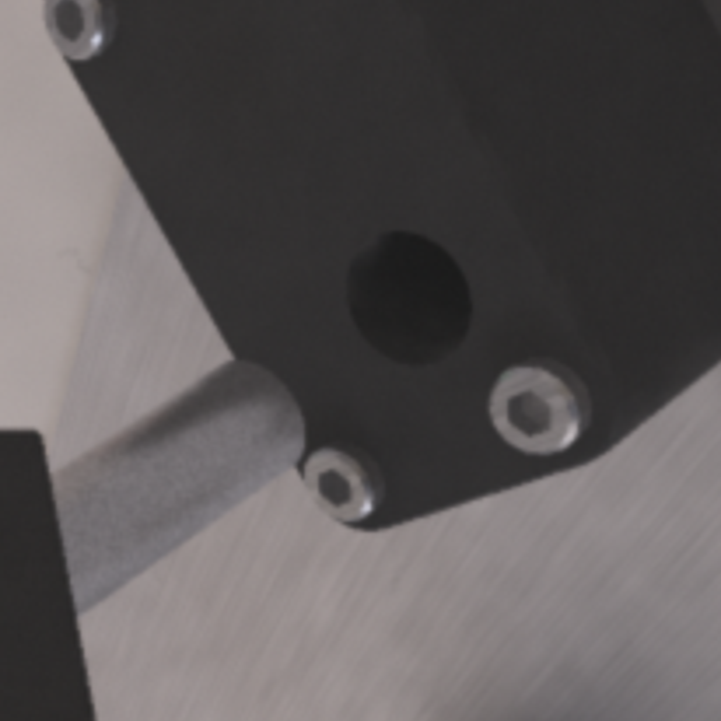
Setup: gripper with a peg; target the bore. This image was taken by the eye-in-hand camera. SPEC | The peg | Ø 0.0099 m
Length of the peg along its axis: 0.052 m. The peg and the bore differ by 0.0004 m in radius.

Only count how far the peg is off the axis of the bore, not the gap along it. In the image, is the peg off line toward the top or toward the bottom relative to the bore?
Toward the bottom
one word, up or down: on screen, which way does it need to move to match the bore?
up
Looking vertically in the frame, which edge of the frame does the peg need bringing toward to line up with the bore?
The top edge
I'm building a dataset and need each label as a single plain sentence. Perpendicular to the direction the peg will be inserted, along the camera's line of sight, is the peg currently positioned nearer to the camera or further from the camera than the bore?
It is positioned further from the camera.
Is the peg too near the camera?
No
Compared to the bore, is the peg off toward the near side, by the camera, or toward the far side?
Toward the far side, 8.9 mm.
